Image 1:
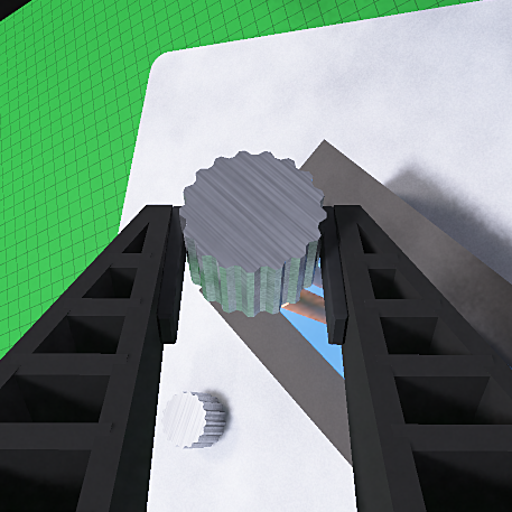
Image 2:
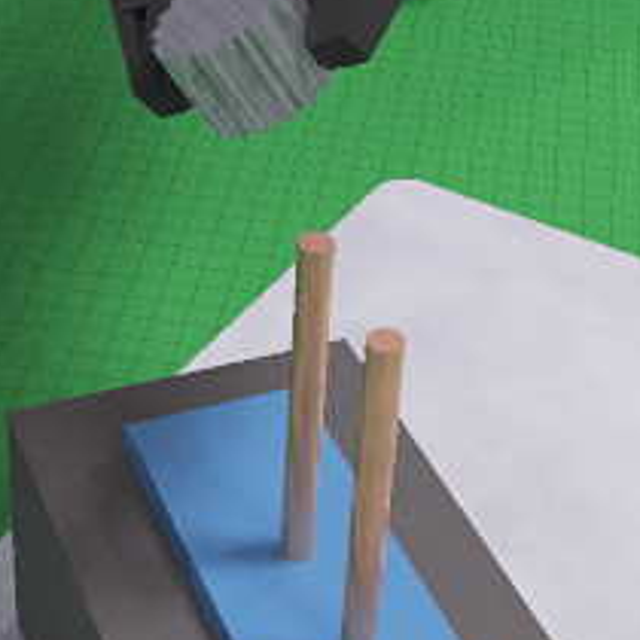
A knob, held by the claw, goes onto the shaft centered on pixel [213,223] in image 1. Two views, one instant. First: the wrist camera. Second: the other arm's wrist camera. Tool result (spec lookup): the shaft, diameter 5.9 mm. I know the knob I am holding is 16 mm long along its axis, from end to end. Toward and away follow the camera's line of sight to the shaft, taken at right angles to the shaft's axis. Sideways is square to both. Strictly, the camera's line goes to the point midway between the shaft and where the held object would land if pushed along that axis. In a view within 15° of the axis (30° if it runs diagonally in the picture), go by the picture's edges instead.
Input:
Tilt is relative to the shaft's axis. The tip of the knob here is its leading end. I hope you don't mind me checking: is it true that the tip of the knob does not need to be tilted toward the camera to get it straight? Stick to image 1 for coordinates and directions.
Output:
No
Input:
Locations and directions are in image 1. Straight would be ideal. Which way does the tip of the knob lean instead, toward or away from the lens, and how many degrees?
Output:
Away from the lens, 18°
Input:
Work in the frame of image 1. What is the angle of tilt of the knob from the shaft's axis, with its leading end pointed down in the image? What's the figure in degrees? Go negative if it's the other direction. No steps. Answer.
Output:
27
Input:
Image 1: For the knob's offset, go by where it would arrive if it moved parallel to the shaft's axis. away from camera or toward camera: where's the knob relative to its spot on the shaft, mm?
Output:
toward camera, 31.3 mm
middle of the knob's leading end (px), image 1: [252, 257]
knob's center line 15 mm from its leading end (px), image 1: [252, 210]
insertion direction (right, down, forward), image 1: [0.49, 0.27, 0.83]
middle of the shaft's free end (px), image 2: [385, 340]
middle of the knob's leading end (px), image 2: [275, 83]
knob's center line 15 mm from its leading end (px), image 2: [222, 7]
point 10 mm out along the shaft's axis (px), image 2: [391, 283]
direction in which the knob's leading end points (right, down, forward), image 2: [0.47, 0.70, 0.54]
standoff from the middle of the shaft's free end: 26.7 mm
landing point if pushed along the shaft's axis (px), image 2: [267, 232]
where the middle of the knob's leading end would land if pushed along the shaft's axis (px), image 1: [314, 286]
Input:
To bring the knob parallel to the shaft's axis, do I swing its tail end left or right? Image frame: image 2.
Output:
right
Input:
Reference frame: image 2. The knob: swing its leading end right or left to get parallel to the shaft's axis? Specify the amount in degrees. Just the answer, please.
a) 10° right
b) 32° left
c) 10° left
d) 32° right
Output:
b
